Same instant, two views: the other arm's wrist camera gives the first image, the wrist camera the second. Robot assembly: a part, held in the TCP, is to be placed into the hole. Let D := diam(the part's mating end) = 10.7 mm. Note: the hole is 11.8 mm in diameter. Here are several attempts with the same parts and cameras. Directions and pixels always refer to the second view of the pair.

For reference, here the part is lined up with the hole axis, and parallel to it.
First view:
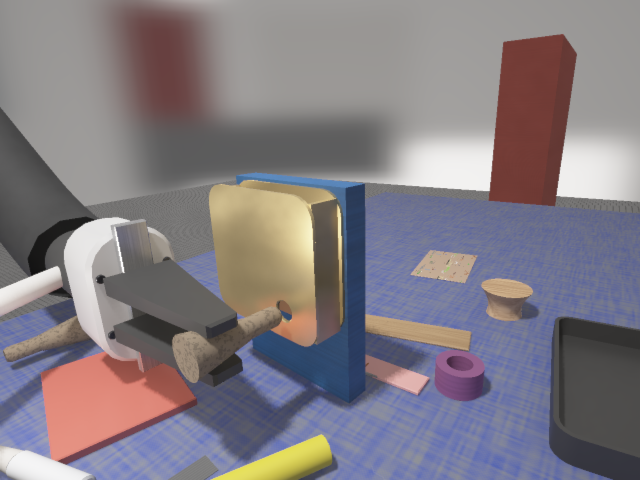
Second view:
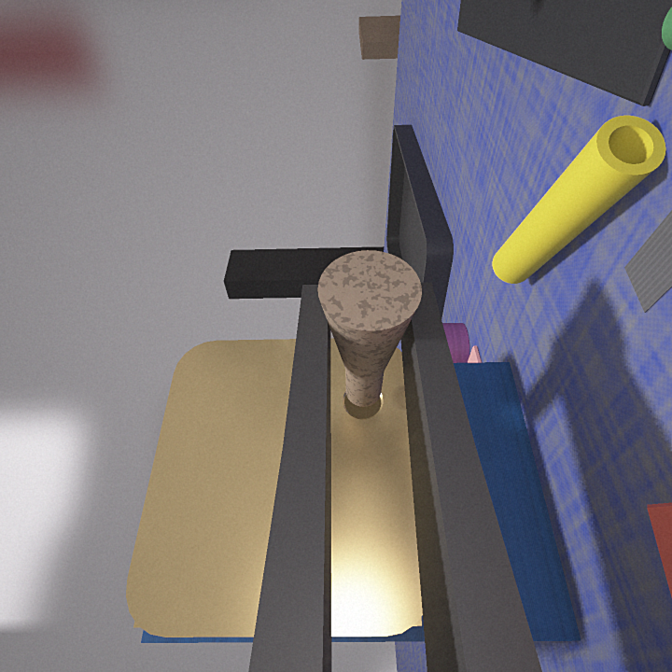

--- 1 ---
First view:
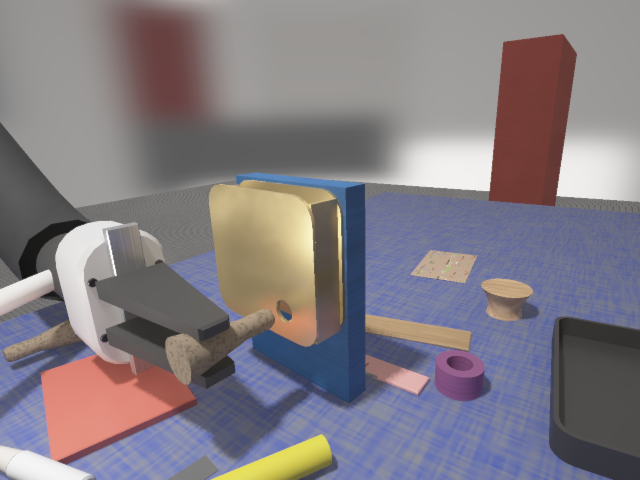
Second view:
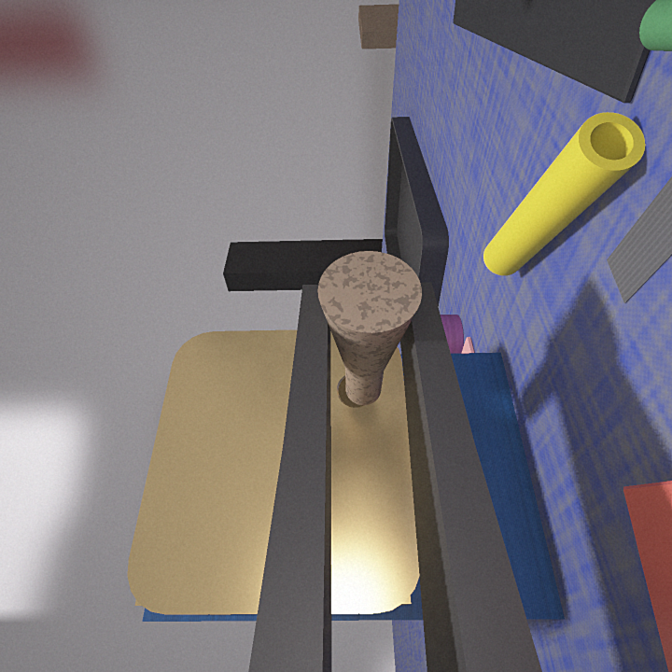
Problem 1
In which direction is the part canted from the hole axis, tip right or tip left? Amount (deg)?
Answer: 0°
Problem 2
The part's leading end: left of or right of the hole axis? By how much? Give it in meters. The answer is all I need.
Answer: 0.0022 m right
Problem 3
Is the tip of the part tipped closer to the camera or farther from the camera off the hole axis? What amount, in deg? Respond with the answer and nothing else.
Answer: 0°
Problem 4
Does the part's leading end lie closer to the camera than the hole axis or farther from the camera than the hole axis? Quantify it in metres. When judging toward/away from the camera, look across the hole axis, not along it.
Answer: 0.0038 m closer
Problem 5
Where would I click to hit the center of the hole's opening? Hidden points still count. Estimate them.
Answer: [356, 389]
